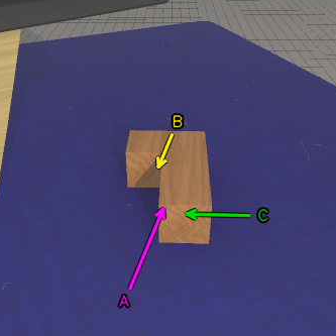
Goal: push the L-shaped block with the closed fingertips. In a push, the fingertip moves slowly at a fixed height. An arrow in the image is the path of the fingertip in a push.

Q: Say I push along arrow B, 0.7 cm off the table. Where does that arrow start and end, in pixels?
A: From (172, 134) to (158, 166)

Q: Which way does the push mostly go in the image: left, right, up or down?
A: down

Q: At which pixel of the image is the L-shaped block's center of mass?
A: (174, 176)

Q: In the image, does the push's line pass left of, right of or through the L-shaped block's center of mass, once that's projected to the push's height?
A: Left of it

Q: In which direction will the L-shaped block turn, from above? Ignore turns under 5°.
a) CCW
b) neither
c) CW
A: a
